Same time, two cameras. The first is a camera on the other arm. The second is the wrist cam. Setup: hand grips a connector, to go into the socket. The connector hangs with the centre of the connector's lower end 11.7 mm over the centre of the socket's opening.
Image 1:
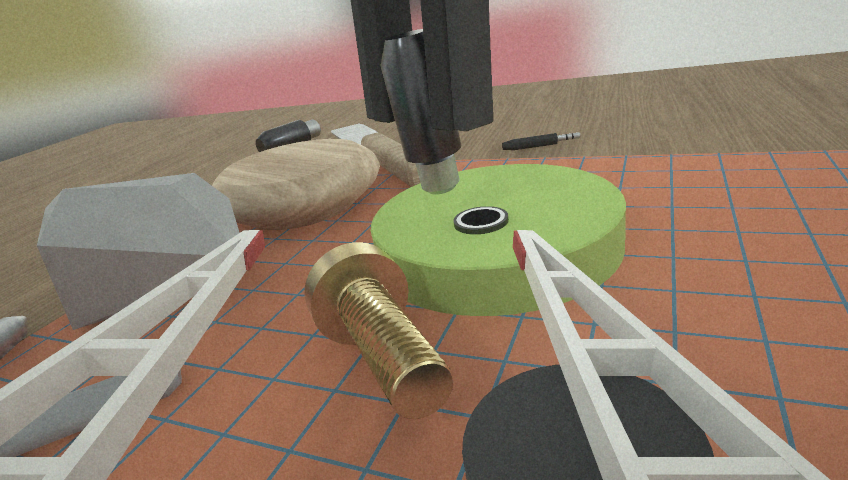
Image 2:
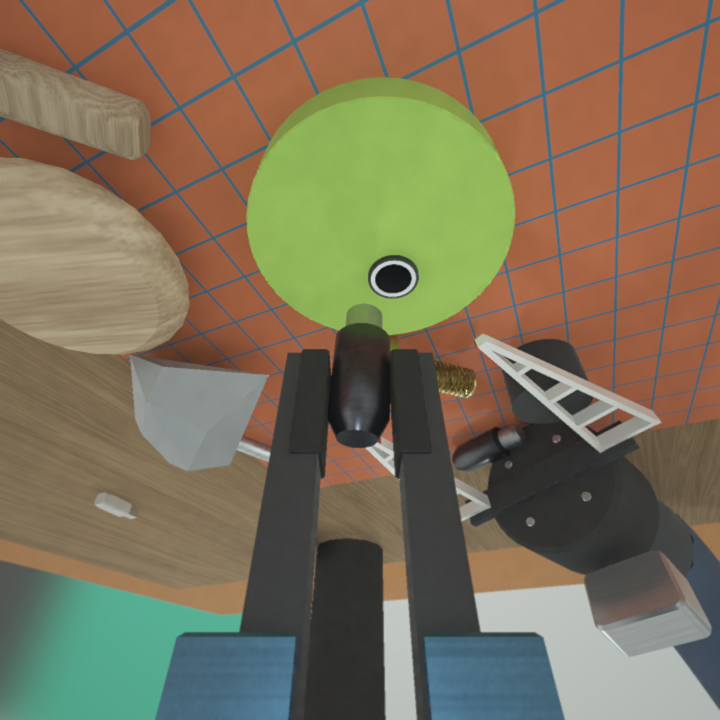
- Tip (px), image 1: (441, 188)
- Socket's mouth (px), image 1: (480, 217)
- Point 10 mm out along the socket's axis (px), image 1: (477, 191)
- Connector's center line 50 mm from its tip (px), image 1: (407, 42)
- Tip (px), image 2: (364, 312)
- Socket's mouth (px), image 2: (393, 279)
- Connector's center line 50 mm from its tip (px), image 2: (357, 432)
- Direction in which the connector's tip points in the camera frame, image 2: [0.05, -0.81, 0.59]
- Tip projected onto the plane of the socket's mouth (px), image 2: (365, 292)
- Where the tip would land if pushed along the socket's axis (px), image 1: (446, 218)

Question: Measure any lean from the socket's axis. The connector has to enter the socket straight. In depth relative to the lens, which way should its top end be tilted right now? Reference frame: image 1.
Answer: Away from the lens

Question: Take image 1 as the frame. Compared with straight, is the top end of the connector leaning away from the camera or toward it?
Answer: Toward

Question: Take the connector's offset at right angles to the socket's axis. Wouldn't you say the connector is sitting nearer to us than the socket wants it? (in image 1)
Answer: No

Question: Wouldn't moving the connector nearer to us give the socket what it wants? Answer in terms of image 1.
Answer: Yes

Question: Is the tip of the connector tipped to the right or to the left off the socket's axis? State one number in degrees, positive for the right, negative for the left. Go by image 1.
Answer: 4

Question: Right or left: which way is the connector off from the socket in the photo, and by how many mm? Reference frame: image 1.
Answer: Left, 12.3 mm

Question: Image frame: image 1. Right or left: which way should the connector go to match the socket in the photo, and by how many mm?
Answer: Right, 12.3 mm
